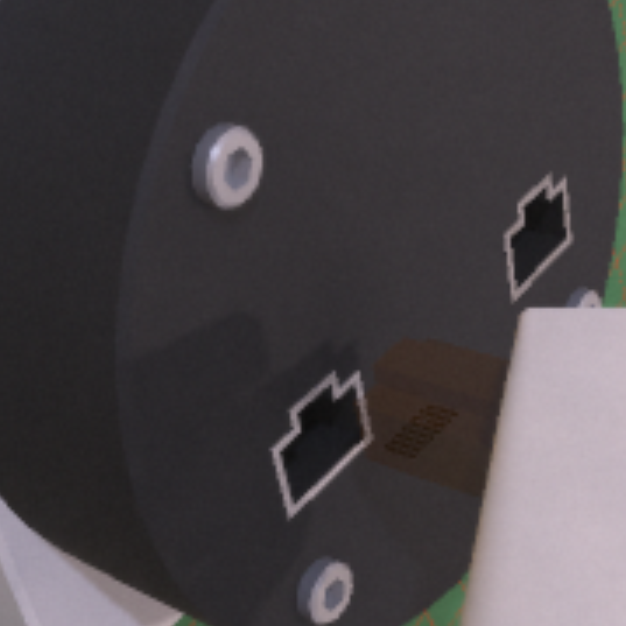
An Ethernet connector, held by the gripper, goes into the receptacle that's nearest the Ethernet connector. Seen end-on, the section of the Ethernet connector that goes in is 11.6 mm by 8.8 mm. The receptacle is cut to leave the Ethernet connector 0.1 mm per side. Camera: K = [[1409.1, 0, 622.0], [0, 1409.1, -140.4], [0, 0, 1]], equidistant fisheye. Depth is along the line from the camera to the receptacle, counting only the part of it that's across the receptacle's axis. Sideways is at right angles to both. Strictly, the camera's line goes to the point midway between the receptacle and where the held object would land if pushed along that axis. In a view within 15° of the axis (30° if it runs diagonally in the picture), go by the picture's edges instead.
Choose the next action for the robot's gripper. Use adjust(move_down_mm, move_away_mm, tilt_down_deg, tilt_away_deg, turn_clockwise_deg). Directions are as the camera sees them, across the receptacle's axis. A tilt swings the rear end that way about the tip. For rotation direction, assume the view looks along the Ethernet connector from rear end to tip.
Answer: adjust(6.5, 0.2, 0, 3, 0)
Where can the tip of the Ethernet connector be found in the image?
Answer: (395, 397)
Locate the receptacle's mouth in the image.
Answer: (323, 444)
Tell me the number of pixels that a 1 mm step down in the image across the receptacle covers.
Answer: 10.2
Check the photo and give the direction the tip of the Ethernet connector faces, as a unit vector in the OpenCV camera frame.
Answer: [-0.87, -0.05, 0.48]
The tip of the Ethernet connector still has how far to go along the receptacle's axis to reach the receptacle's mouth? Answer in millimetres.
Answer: 6.0 mm
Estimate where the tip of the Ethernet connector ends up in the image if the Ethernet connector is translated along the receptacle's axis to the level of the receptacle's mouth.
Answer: (344, 380)
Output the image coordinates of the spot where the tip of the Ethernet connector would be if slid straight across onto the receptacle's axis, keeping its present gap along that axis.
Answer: (375, 462)
